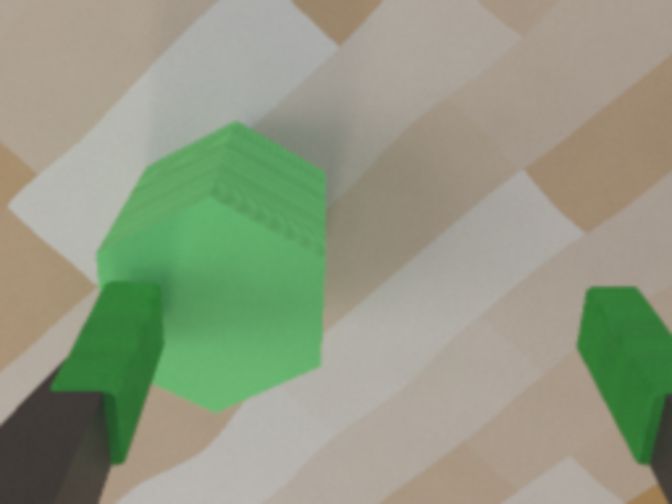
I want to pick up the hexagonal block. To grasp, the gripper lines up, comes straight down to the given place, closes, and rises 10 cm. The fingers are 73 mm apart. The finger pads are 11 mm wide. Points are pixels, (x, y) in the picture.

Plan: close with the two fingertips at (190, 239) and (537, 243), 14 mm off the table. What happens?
A finger hits the hexagonal block on the way in.
